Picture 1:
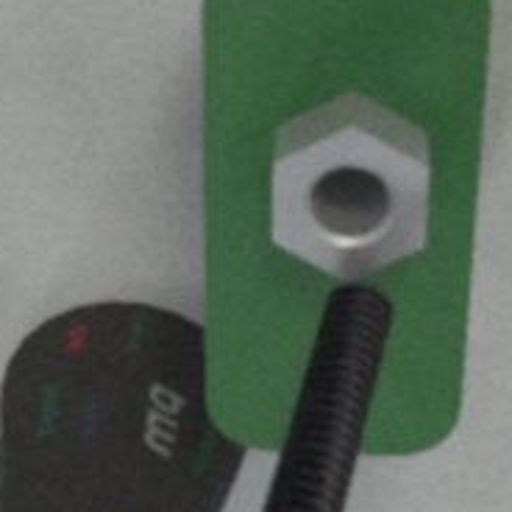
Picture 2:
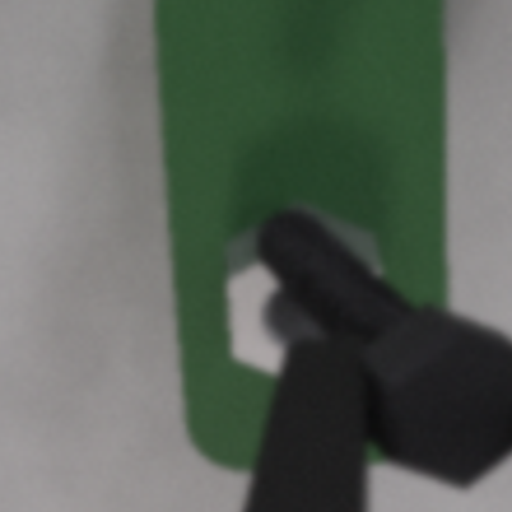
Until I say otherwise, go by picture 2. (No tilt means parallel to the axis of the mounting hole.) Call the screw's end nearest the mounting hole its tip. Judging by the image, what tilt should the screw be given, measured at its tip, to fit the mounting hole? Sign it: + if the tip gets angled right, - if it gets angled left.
12°

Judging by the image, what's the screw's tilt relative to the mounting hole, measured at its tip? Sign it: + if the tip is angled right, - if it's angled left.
-12°

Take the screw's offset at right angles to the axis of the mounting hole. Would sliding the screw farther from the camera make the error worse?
No

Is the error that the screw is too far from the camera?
No

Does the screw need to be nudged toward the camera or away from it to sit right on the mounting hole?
Away from it

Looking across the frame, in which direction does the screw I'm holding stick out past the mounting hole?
To the left.

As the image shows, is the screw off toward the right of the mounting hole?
No

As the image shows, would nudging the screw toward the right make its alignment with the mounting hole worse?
No

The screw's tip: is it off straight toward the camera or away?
Away, by 12°.

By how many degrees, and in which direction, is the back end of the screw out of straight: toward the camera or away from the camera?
12°, toward the camera
